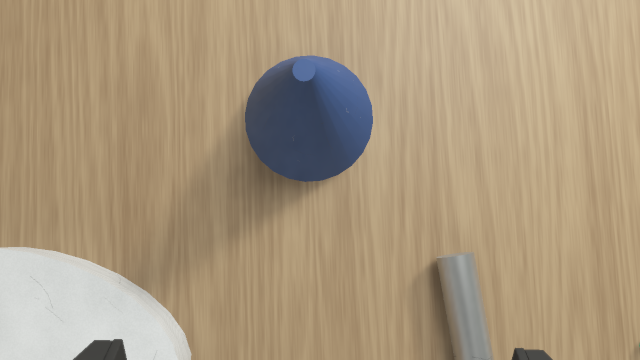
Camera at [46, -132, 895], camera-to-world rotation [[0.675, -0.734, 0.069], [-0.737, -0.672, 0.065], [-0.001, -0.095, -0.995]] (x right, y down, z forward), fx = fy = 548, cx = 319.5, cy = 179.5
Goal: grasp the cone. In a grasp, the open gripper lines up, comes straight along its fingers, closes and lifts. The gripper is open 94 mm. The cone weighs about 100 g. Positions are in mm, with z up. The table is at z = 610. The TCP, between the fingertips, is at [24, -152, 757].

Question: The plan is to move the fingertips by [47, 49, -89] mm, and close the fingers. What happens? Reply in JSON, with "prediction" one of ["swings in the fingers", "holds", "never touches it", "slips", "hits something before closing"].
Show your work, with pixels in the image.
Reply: Open fingertips: [197, 139] and [421, 144]
Their height above the table: 58 mm
Way in: clear.
Between the pads: nothing. They close 7 mm short of it.
Answer: {"prediction": "never touches it"}
